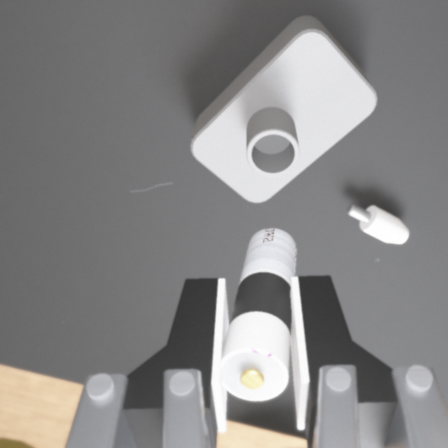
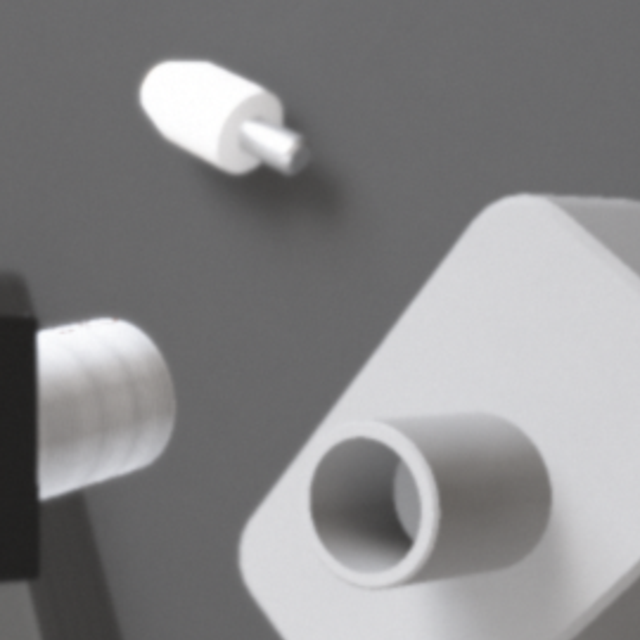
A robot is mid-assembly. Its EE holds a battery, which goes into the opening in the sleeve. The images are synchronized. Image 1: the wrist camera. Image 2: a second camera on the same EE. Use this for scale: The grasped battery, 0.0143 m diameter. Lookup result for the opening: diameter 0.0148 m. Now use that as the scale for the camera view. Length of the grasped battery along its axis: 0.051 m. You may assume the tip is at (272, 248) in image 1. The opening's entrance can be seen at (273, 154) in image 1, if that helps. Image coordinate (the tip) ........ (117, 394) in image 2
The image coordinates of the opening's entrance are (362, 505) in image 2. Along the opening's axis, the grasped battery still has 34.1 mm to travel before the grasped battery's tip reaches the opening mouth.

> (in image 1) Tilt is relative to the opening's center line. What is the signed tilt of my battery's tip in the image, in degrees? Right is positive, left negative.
6°
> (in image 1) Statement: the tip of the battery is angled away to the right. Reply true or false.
true
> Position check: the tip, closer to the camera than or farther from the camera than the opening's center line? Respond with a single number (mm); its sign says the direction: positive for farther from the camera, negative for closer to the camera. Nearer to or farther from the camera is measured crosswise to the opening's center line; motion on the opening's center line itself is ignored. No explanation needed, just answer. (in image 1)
13
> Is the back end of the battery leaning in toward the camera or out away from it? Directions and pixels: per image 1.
toward
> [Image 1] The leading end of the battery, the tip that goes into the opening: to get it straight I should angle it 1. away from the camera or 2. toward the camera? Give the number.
2
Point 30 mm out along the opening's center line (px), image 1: (277, 203)
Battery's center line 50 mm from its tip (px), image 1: (252, 376)
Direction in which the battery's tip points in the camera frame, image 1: [0.10, -0.46, 0.88]
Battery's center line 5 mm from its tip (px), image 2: (80, 404)
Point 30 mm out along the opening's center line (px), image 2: (147, 531)
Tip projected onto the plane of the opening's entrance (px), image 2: (368, 381)
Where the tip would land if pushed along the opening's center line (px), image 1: (268, 187)
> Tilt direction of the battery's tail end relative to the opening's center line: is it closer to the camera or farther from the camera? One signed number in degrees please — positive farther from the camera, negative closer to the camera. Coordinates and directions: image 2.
-6
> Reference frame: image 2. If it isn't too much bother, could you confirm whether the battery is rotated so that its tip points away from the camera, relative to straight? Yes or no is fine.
Yes
